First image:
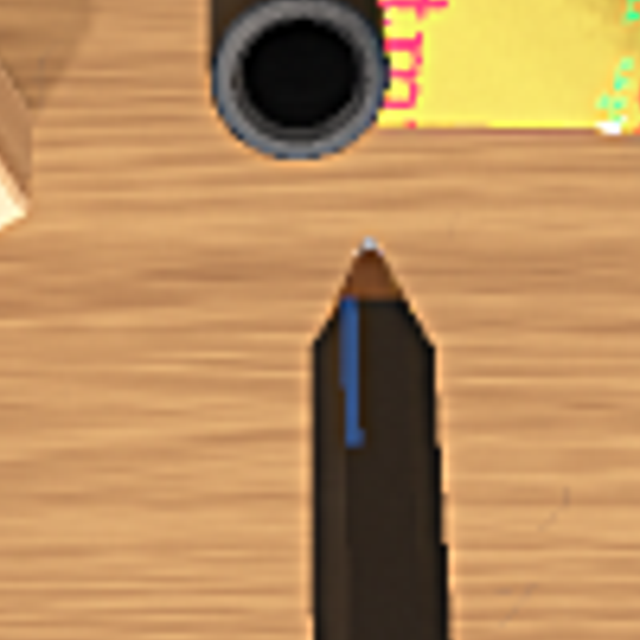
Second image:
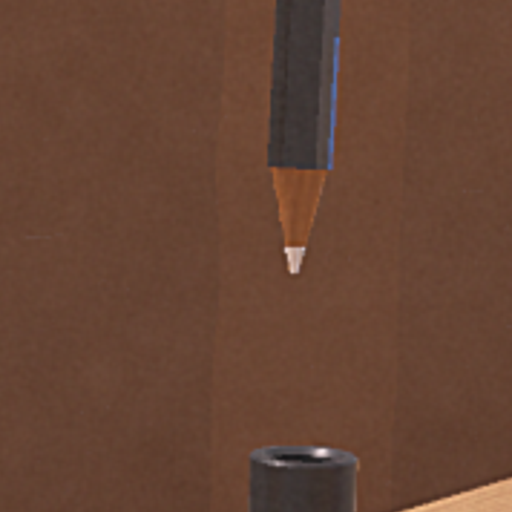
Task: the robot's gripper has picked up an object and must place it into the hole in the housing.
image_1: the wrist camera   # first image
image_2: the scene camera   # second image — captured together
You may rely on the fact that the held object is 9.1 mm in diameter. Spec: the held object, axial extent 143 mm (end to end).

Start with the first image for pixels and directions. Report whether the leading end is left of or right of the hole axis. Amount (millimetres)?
Right, 4.3 mm
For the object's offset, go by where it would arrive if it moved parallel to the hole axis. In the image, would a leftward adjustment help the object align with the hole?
Yes
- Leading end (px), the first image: (368, 240)
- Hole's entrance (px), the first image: (300, 80)
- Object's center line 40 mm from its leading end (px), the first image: (379, 550)
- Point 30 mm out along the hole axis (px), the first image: (316, 266)
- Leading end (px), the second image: (293, 273)
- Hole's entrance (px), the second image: (303, 454)
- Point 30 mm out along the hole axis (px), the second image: (310, 245)
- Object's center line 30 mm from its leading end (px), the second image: (305, 60)
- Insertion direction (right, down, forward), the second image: [-0.03, 1.00, 0.07]
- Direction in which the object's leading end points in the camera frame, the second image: [-0.05, 1.00, 0.04]
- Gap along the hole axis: 26.4 mm
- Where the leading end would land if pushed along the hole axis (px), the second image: (288, 458)
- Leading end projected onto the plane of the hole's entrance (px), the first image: (350, 79)
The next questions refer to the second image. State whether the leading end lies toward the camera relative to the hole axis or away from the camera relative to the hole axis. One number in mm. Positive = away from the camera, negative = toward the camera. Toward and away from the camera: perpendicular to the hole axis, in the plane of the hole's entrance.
-3.7
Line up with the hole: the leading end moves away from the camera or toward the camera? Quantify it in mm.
Away, 3.7 mm
